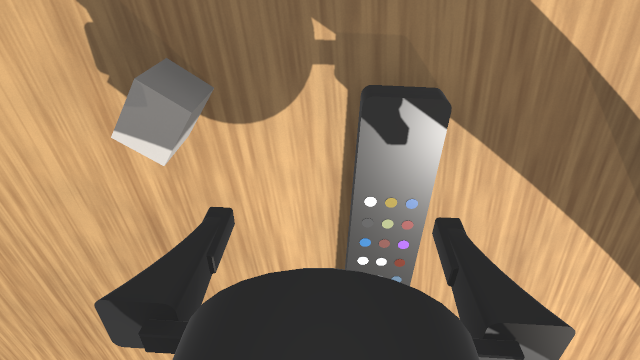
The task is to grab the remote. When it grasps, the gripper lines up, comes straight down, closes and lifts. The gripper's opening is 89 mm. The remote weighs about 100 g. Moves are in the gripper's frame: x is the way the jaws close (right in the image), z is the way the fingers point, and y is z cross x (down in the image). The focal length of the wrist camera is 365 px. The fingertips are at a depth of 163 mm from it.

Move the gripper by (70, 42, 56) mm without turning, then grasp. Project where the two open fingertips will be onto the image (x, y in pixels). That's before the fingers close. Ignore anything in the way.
(372, 218) and (515, 225)

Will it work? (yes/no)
no
